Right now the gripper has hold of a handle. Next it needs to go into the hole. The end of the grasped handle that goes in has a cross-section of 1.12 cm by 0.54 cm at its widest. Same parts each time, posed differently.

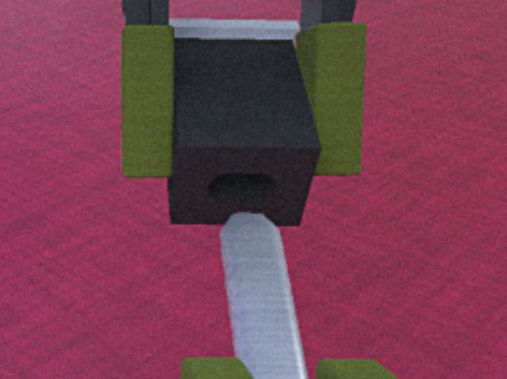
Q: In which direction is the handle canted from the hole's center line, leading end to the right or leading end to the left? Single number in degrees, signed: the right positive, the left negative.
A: 0
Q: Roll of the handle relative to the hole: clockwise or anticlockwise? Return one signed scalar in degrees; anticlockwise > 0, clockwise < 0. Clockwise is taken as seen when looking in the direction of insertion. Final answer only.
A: 0
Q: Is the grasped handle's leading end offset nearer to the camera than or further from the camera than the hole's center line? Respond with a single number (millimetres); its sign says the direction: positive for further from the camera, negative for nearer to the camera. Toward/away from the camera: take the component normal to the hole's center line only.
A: 0
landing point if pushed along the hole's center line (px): (242, 188)
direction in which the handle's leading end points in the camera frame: [0.00, -0.75, 0.66]

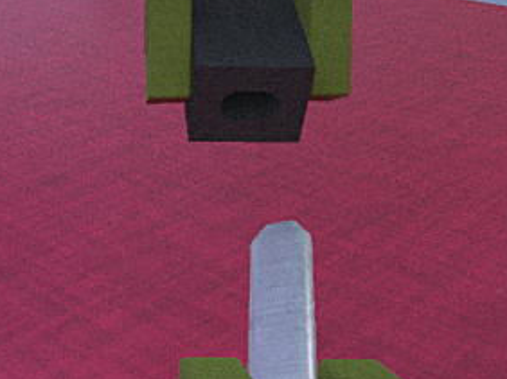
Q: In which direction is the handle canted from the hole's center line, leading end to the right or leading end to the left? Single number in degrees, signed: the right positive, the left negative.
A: 8
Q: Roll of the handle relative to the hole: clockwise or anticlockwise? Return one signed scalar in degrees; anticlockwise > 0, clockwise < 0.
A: 24
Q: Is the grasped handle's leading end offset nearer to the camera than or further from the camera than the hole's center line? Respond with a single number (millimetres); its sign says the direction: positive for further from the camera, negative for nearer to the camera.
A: -3
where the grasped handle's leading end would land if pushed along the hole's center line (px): (251, 94)
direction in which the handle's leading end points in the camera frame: [0.15, -0.71, 0.69]
